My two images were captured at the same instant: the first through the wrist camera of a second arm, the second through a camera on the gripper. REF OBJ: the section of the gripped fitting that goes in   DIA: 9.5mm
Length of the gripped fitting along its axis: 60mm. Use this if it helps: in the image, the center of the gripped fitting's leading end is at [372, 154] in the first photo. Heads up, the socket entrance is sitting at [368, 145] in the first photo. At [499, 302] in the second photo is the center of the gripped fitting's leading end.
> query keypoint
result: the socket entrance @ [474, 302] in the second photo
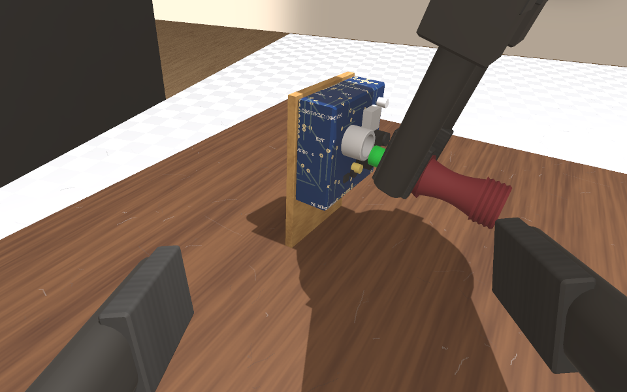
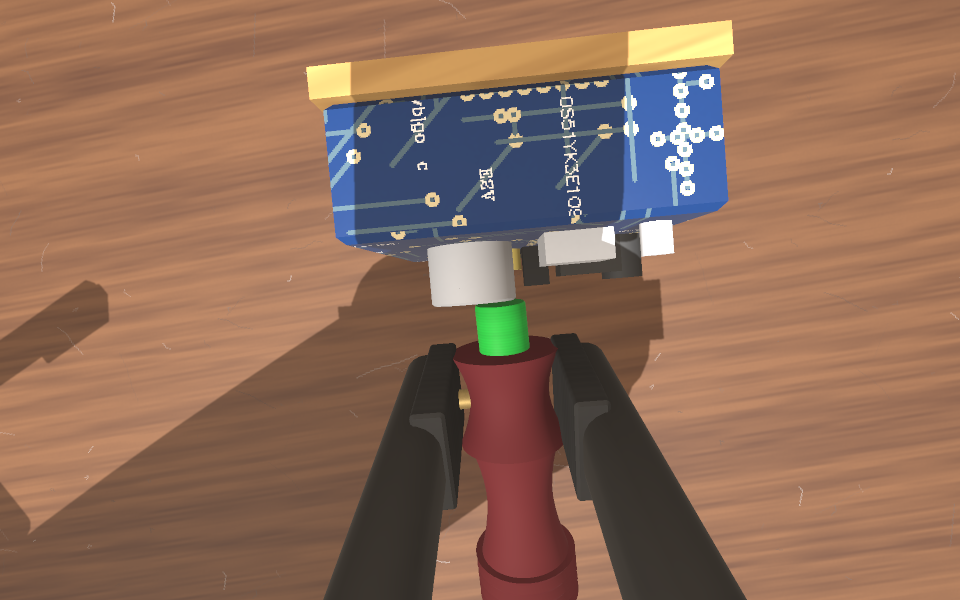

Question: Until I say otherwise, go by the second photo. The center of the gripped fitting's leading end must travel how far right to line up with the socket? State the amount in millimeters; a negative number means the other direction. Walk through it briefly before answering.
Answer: Tip at [499, 302], socket at [474, 302]
Gap along the axis ≈ 0.7 mm
Pushed straight in, it lands at [499, 299]
Its miss has a component of 25.3 px right
Scale that way ≈ 5.56 px/mm
Offset = 25.3 / 5.56 = 4.6 mm
Answer: -4.6
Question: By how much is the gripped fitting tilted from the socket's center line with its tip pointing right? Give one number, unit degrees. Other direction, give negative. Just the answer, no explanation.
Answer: -1
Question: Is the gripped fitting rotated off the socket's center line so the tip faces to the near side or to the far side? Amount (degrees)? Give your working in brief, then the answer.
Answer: Tip at [499, 302]
50 mm back along its center line: [525, 545]
If it were straight, that would be at [522, 564]
The difference has a component of 17.4 px to the far side
At about 3.13 px/mm, that's 17.4 / 3.13 = 5.6 mm
Its tail end leans asin(5.6 / 50) = 6° that way, so its tip points to the near side
Answer: Near side, 6°
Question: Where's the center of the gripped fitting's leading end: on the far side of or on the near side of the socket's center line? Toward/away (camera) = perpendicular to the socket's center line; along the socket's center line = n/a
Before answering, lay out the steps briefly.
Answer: The second photo: tip at [499, 302], socket at [474, 302]
The first photo: tip at [372, 154], socket at [368, 145]
Let g be the gap along the axis, d the offset away from the second photo's camera, and s the offset to the right in the second photo
s ≈ 4.5 mm
In the second photo it looks 0.4 mm out along the axis: 1.0 g - 0.04 d = 0.4
In the first photo it looks 3.3 mm across the axis (down is positive): 0.91 d - 0.41 s = 3.3
Solving: g = 0.6 mm, d = 5.7 mm
Answer: Far side
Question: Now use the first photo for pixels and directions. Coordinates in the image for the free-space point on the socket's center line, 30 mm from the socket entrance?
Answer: [432, 164]
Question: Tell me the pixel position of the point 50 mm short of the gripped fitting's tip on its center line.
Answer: [478, 198]
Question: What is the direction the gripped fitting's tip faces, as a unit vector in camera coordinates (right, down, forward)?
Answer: [-0.83, -0.40, 0.38]
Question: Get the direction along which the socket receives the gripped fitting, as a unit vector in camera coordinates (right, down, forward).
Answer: [-0.83, -0.32, 0.45]
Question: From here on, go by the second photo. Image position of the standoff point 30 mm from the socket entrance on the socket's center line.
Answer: [489, 472]
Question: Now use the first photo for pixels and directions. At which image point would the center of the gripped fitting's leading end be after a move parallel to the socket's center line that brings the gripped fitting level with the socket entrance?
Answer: [371, 154]
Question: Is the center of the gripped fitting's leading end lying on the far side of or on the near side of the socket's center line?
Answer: Far side
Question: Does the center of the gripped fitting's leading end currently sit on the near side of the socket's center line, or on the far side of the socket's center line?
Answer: Far side
